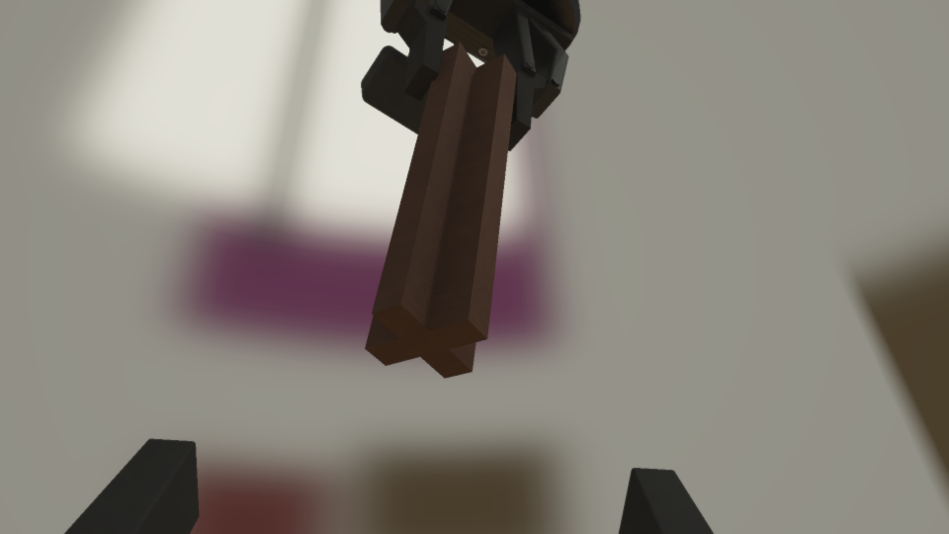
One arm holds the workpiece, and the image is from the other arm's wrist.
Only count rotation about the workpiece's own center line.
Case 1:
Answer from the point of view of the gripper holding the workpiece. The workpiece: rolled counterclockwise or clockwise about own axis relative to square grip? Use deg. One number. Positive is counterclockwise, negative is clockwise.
+25
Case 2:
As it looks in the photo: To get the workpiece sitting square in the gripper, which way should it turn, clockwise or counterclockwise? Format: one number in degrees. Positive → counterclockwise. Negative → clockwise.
+25
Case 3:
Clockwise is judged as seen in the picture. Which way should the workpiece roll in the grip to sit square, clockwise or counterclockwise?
counterclockwise
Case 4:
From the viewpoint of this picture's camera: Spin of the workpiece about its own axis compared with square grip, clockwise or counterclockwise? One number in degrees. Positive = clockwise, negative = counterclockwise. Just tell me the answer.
+25
